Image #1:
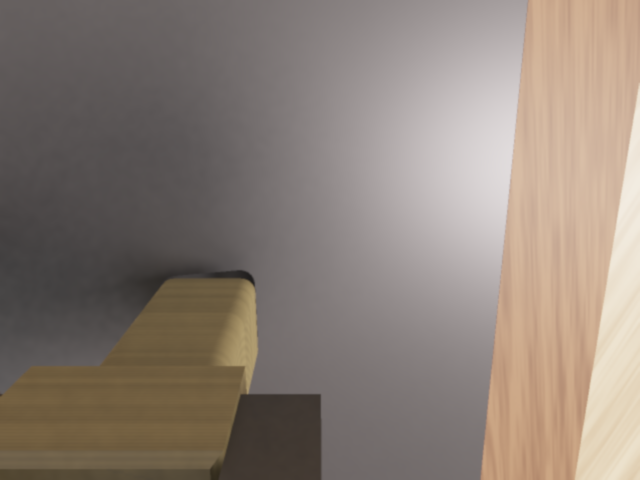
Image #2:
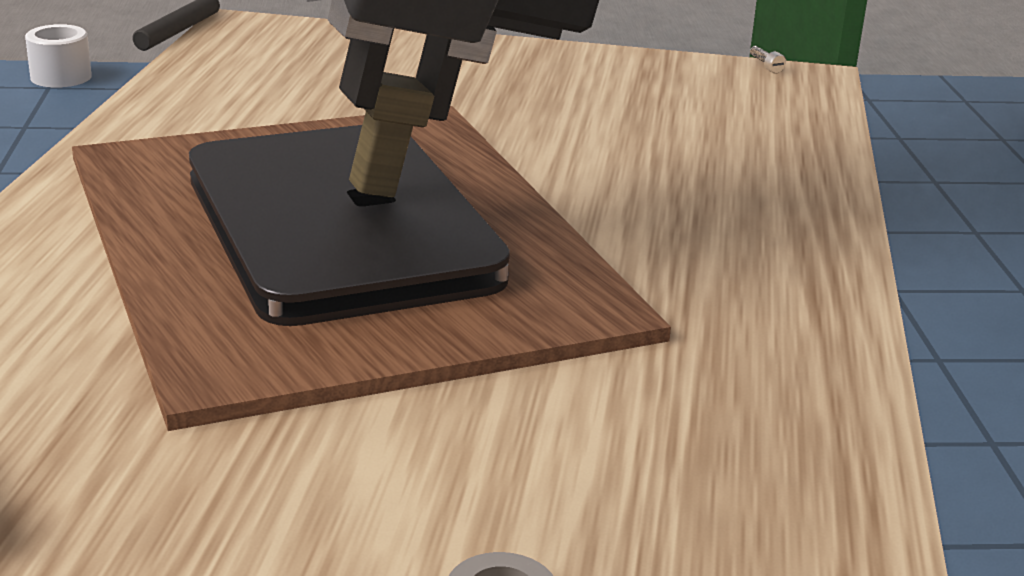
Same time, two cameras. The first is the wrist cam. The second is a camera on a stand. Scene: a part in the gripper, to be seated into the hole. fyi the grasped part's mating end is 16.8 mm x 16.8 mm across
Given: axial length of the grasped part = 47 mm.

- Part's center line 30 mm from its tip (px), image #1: (159, 433)
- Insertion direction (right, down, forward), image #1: [-0.26, -0.26, 0.93]
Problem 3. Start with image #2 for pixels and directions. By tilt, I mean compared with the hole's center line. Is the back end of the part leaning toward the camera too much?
No
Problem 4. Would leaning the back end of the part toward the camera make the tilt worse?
No
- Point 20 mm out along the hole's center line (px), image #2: (371, 152)
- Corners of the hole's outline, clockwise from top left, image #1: (156, 277), (254, 268), (258, 352), (166, 364)
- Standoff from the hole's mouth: 0.004 m
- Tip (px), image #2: (371, 188)
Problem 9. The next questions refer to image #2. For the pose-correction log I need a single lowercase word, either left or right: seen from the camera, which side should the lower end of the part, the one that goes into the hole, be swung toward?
right
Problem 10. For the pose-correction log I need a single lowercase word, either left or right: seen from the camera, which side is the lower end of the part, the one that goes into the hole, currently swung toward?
left
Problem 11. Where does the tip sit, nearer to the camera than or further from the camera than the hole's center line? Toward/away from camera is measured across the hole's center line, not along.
Nearer
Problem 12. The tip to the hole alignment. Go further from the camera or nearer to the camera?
Further
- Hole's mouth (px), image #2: (371, 196)
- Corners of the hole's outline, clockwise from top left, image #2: (344, 190), (384, 185), (397, 202), (357, 207)
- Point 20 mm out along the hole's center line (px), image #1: (216, 370)
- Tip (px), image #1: (210, 320)
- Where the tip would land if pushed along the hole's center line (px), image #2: (371, 197)
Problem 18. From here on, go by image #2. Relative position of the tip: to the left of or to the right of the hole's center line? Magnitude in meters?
0.000 m
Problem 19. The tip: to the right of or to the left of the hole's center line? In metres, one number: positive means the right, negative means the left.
0.000
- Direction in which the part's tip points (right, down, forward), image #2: [-0.27, 0.90, 0.34]
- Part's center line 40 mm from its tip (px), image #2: (394, 97)
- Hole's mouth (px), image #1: (210, 316)
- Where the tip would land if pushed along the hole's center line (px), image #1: (209, 311)
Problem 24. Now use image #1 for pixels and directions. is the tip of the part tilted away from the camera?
no
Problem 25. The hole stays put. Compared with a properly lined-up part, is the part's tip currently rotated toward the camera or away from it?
The tip is rotated 2° toward the camera.
